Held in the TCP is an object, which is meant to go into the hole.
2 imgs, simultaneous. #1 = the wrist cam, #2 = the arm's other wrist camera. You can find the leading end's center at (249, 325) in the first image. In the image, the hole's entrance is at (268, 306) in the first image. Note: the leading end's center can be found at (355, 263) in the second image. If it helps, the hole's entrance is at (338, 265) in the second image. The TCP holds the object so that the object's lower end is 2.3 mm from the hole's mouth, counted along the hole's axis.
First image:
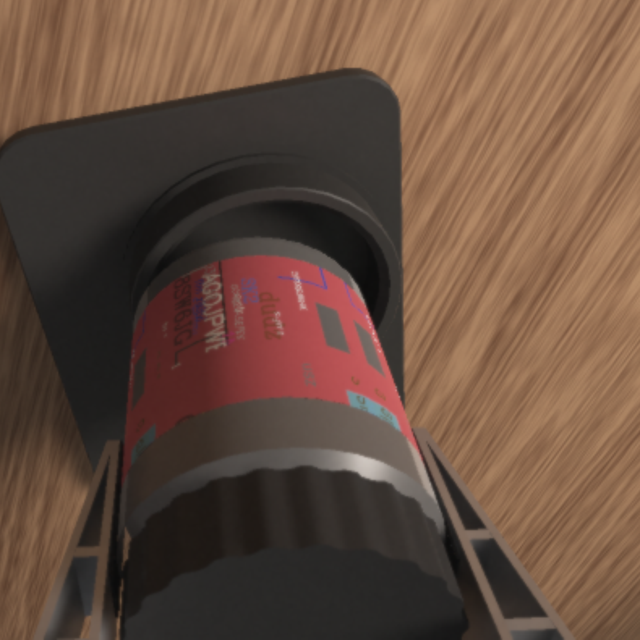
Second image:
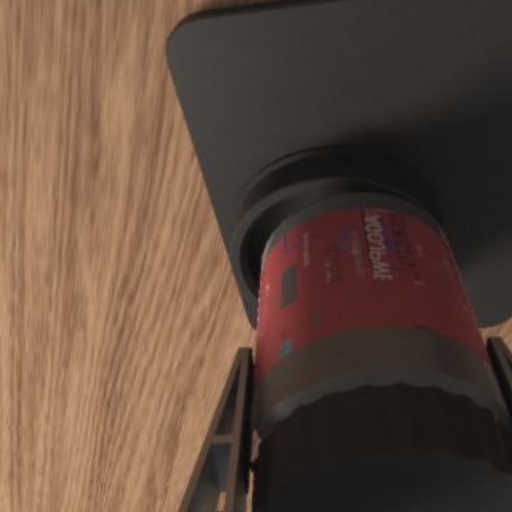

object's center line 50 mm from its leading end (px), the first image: (276, 522)
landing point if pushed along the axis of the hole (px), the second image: (355, 257)
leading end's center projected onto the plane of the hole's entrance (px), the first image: (247, 319)
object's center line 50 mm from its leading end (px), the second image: (377, 427)
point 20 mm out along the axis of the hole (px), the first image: (286, 366)

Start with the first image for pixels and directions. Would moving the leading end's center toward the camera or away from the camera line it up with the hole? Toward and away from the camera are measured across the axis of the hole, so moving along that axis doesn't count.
toward

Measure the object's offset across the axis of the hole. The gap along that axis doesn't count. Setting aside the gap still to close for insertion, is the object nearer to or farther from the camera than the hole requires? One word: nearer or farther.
farther

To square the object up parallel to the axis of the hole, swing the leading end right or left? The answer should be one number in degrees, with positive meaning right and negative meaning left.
-5

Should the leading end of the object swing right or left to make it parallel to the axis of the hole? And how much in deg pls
left, 5°

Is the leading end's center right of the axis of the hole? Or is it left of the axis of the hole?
left
